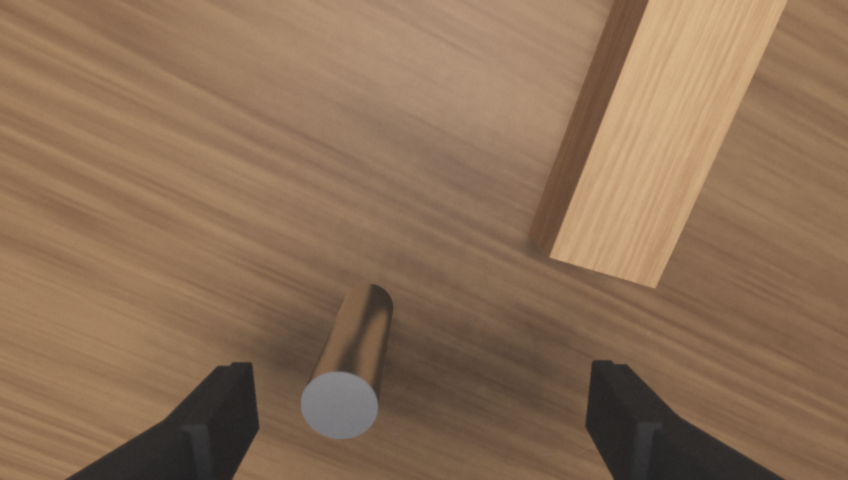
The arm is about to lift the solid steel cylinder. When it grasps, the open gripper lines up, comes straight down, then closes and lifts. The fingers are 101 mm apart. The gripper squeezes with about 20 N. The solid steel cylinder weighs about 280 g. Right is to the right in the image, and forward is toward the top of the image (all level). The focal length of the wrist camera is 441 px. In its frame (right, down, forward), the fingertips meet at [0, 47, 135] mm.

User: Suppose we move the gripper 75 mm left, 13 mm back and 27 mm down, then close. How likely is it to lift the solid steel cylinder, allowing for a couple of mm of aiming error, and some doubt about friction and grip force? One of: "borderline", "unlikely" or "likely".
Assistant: unlikely
